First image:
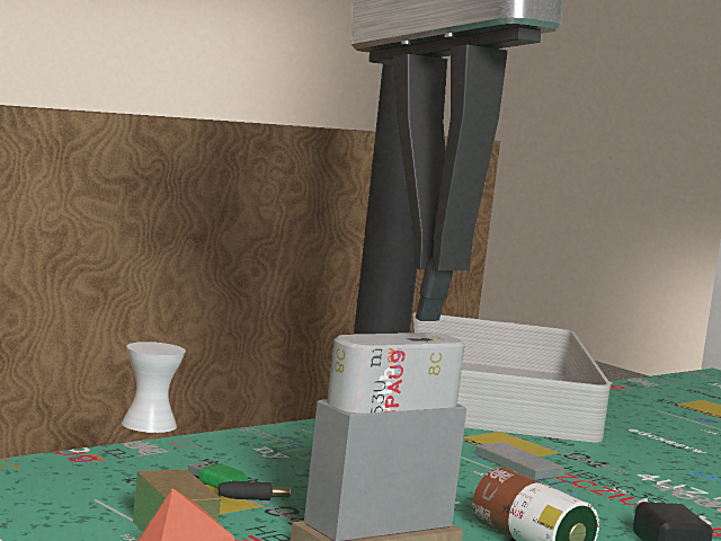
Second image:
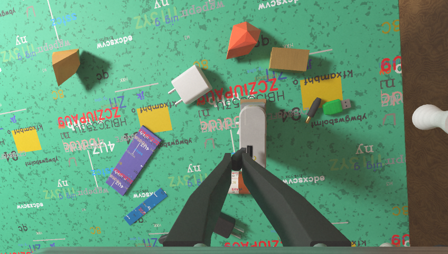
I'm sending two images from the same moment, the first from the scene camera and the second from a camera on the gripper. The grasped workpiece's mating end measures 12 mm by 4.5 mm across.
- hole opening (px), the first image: [420, 339]
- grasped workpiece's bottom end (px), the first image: [427, 319]
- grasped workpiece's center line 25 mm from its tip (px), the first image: [438, 271]
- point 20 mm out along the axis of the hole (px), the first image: [425, 299]
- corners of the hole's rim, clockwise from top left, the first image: [406, 338], [427, 338], [433, 340], [413, 341]
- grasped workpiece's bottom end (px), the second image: [244, 153]
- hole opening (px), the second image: [249, 151]
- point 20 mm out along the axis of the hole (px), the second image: [249, 158]
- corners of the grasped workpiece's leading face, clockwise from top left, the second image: [241, 147], [246, 147], [246, 160], [241, 159]
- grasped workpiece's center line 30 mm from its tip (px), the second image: [235, 163]
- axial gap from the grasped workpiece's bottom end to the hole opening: 11 mm
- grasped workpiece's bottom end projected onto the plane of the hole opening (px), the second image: [244, 150]
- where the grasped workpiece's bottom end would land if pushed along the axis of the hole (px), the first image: [424, 342]
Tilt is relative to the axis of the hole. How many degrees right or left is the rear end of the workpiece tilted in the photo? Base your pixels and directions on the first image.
6° right.
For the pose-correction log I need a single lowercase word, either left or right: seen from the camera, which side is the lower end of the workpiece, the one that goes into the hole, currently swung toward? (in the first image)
left
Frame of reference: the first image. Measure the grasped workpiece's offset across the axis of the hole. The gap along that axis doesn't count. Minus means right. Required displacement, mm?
2 mm
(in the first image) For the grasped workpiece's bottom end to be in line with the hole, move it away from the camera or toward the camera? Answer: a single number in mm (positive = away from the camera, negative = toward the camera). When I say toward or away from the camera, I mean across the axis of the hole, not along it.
5
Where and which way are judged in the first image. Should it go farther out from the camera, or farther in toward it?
Farther out from the camera, 5 mm.
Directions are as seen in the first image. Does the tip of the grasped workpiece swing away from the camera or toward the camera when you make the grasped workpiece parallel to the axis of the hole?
toward
